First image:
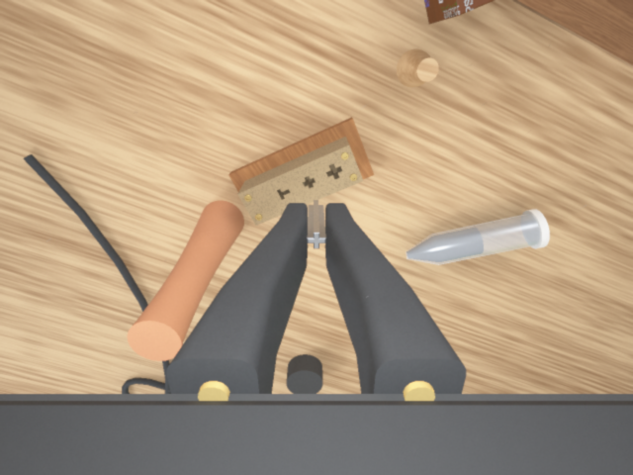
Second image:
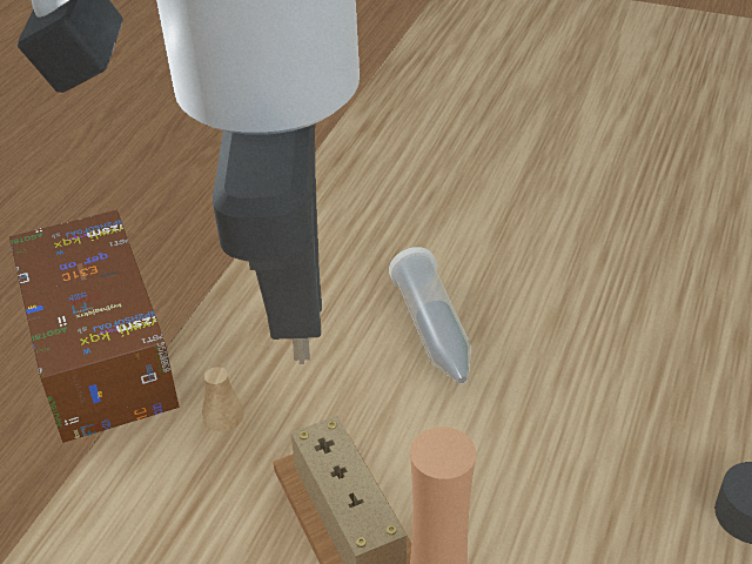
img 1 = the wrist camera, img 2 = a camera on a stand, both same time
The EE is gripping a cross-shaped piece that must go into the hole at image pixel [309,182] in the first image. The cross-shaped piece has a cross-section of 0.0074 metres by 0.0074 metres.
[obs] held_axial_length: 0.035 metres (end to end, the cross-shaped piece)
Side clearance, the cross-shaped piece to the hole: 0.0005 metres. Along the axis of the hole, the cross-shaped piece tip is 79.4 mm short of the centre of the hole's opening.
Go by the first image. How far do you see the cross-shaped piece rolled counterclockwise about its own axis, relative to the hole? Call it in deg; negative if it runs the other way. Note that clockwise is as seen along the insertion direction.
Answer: -24
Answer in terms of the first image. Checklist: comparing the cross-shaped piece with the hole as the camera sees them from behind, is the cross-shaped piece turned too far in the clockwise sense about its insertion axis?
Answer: Yes
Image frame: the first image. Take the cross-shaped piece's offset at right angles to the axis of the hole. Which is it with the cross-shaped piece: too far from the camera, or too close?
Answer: Too close to the camera, 13.9 mm.
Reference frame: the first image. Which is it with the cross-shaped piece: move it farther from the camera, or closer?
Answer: Move it farther from the camera, 13.9 mm.
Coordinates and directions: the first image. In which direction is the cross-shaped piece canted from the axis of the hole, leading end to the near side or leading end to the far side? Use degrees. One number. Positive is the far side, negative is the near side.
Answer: -1
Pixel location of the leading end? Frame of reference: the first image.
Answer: [315, 206]
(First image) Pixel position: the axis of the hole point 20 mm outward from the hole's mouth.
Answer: [308, 192]
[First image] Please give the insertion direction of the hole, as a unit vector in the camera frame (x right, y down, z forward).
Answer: [-0.01, -0.45, 0.89]
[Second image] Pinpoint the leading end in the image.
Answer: [302, 359]
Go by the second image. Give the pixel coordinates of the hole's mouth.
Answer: [338, 471]
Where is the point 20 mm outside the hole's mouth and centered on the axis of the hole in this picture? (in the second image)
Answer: [337, 447]
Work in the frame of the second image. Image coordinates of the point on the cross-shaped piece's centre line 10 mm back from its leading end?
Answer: [301, 343]
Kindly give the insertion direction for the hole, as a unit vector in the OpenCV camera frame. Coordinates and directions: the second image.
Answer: [0.02, 0.75, 0.67]
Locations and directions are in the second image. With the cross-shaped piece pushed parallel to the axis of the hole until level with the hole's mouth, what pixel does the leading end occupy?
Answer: [312, 465]
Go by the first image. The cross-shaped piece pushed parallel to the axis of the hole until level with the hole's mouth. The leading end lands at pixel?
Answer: [315, 163]
